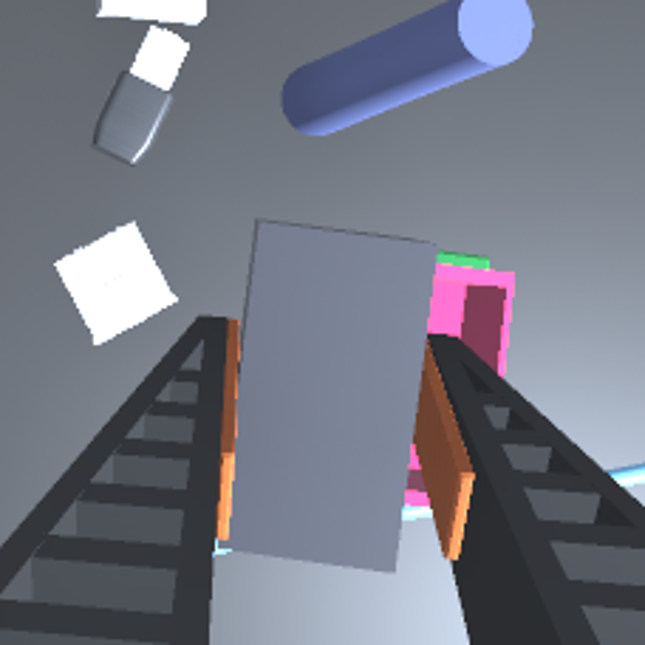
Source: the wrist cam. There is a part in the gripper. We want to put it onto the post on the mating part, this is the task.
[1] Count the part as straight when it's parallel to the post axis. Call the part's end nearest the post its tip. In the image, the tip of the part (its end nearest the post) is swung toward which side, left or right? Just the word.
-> right

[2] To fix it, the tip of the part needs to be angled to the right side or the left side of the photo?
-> It needs to be angled to the left side.

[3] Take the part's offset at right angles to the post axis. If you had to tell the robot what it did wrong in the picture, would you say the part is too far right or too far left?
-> I'd say it's too far left.

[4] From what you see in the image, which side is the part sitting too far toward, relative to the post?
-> The left

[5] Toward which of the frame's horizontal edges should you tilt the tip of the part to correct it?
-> Toward the bottom edge

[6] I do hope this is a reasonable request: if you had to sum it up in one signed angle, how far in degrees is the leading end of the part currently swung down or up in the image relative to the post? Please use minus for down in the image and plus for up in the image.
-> +4.1°

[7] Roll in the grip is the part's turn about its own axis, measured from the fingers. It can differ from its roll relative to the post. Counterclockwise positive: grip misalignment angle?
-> -3.1°

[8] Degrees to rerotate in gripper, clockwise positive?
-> -3.1°

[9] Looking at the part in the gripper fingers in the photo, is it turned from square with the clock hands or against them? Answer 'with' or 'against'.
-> with

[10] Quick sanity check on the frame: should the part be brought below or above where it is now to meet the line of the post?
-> Below

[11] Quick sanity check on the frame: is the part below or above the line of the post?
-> Above
